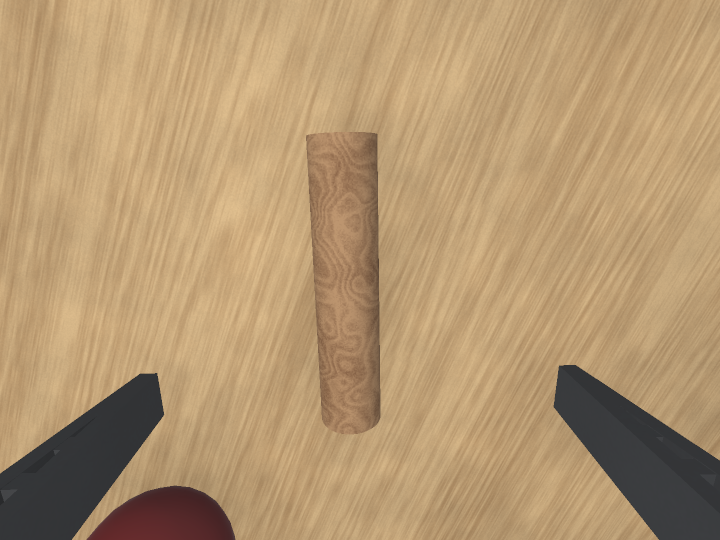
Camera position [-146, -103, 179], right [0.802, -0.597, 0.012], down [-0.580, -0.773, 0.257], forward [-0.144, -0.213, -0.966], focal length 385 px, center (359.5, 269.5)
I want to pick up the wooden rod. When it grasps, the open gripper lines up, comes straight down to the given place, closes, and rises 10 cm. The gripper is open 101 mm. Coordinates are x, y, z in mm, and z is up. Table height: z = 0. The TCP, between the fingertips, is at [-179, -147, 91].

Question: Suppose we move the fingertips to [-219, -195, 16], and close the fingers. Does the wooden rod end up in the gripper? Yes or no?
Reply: Yes
